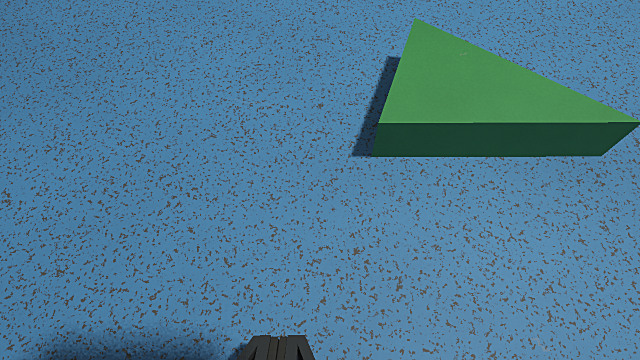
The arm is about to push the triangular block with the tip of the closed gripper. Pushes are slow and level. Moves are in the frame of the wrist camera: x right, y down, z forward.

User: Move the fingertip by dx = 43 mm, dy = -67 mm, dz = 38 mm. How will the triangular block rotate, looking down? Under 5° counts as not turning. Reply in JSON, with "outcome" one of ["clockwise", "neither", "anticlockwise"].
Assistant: {"outcome": "clockwise"}

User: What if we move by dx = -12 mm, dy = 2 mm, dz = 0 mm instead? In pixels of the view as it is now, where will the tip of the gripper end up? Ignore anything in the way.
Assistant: (228, 351)

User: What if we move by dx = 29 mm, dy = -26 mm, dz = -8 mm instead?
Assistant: (418, 229)
